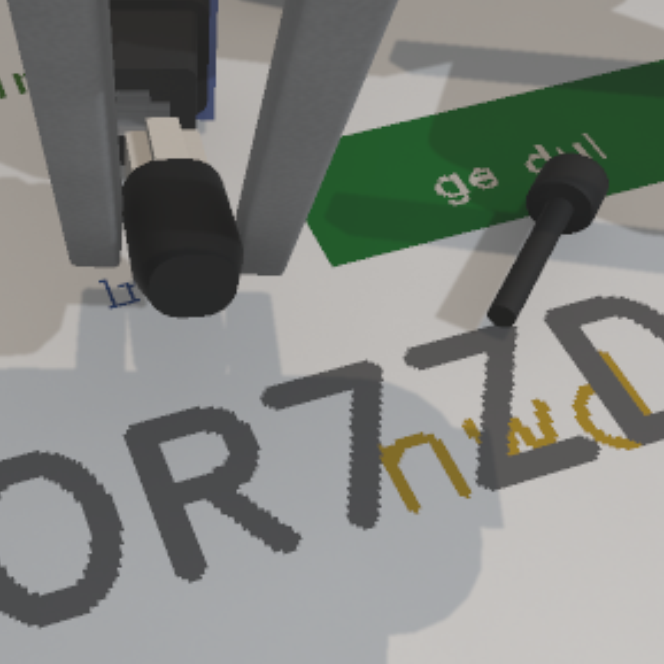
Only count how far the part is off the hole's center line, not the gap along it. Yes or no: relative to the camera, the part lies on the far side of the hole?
No

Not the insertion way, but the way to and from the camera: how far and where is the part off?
5.1 mm too close to the camera

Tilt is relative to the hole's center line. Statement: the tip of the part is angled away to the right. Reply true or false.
false

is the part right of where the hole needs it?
yes

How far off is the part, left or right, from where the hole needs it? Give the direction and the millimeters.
4.7 mm right

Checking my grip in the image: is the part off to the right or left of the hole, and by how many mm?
Right, 4.7 mm

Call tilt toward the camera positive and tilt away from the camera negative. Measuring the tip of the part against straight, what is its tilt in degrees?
-14°
